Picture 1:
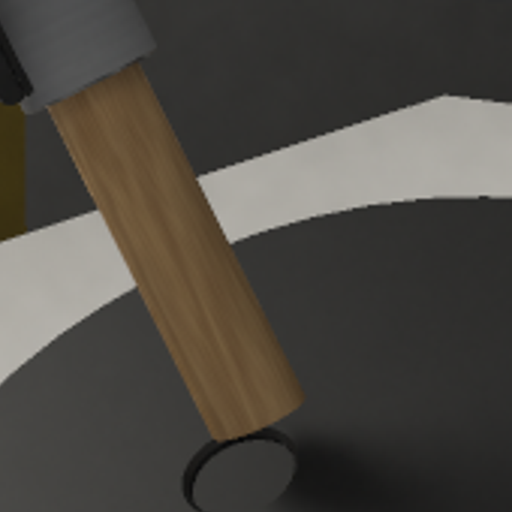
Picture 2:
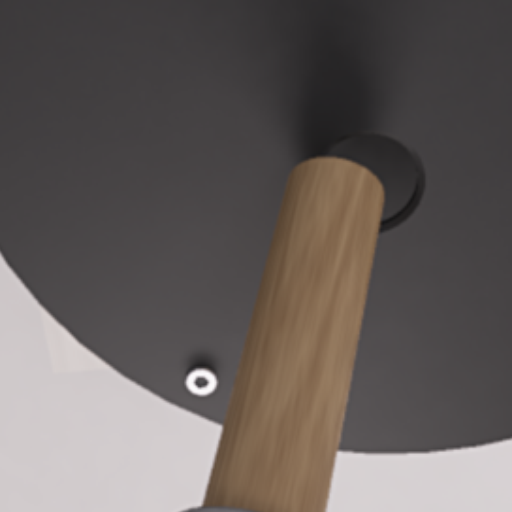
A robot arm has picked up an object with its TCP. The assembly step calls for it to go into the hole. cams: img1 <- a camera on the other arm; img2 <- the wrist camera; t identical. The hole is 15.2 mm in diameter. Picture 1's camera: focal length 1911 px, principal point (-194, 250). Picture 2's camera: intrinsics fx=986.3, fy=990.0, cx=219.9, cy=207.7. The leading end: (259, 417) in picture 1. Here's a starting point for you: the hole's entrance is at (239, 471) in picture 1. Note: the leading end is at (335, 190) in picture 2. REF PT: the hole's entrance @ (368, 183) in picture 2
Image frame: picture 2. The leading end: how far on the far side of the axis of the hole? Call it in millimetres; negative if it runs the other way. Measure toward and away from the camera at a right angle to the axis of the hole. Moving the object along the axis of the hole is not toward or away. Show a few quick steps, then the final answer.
Picture 2: leading end at (335, 190), hole at (368, 183)
Picture 1: leading end at (259, 417), hole at (239, 471)
Let g be the gap along the axis, d the offset away from picture 2's camera, and s the offset to the right in picture 2
s ≈ -4.8 mm
In picture 2 it looks -0.3 mm out along the axis: 0.42 g + 0.91 d + 0.03 s = -0.3
In picture 1 it looks 5.4 mm out along the axis: 0.73 g + 0.53 d - 0.43 s = 5.4
Solving: g = 7.1 mm, d = -3.4 mm
So: -3.4
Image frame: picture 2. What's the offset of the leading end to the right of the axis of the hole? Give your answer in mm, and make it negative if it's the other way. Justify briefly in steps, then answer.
Leading end at (335, 190), hole at (368, 183)
Gap along the axis ≈ 6.9 mm
Pushed straight in, it lands at (331, 171)
Its miss has a component of 32.7 px to the left
Scale that way ≈ 6.82 px/mm
Offset = 32.7 / 6.82 = 4.8 mm
So: -4.8
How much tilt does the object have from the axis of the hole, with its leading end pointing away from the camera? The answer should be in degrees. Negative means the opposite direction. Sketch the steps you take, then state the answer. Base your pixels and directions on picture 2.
Leading end at (335, 190)
30 mm back along its center line: (293, 375)
If it were straight, that would be at (357, 299)
The difference has a component of 77.9 px further from the camera
At about 7.2 px/mm, that's 77.9 / 7.2 = 10.8 mm
Its rear end leans asin(10.8 / 30) = 21° that way, so its leading end points nearer to the camera
So: -21
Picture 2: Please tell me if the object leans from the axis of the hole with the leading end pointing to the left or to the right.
right
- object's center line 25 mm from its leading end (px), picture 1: (178, 255)
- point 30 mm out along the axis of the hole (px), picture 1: (159, 320)
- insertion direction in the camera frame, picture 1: [0.47, 0.72, 0.51]
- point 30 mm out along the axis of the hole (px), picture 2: (396, 285)
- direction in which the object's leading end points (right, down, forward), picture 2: [0.24, -0.76, 0.60]
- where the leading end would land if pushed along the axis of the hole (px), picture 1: (276, 450)
